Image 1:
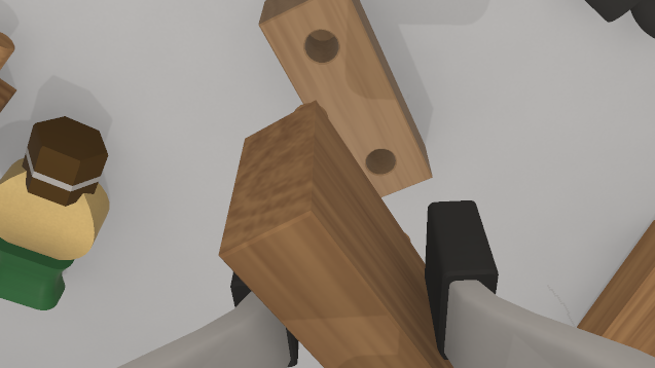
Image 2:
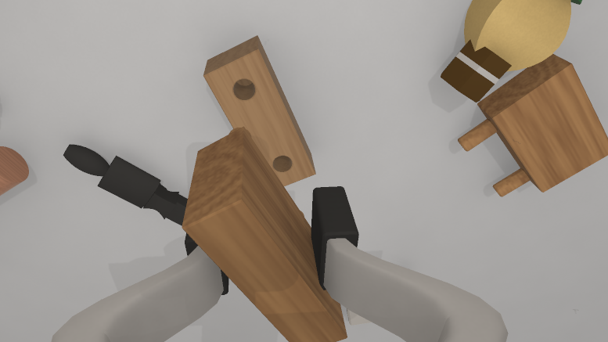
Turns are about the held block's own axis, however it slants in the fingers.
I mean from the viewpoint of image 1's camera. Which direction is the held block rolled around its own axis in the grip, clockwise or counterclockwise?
counterclockwise
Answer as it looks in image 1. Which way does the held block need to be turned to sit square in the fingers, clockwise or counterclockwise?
clockwise
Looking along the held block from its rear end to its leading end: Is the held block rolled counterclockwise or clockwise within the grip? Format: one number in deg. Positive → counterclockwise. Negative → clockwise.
+27
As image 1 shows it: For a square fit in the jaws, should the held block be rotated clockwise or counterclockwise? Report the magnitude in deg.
clockwise, 27°
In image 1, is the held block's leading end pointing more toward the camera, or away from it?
away
